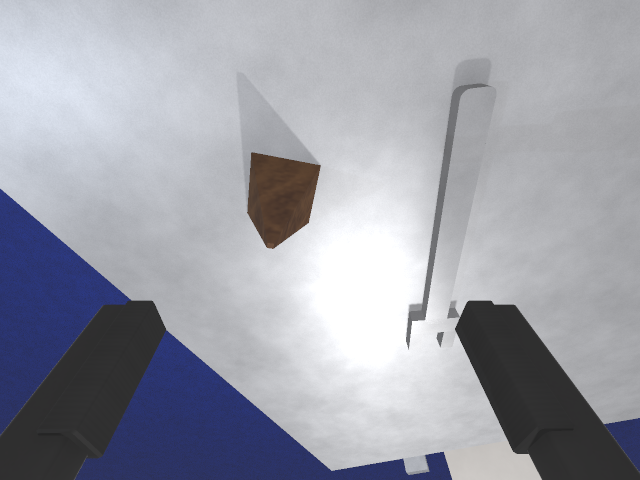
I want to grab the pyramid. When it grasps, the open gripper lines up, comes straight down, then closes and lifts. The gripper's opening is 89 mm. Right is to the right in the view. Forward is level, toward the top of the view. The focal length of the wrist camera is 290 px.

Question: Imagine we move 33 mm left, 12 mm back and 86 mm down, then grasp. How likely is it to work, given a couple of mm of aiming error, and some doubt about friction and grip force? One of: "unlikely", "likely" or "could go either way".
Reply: likely
